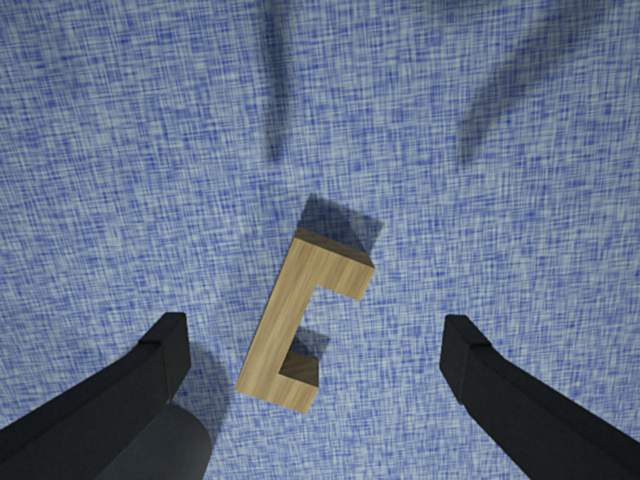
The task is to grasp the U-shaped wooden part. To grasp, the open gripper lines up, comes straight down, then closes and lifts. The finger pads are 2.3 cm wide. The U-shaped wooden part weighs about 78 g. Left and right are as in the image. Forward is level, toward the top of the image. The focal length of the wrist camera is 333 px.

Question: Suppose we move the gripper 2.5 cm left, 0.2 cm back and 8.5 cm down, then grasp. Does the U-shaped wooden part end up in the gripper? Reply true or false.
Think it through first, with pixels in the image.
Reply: Open fingertips: (199, 272) and (357, 273)
Their height above the table: 1.9 cm
Way in: a finger hits the U-shaped wooden part at (360, 298).
Answer: false
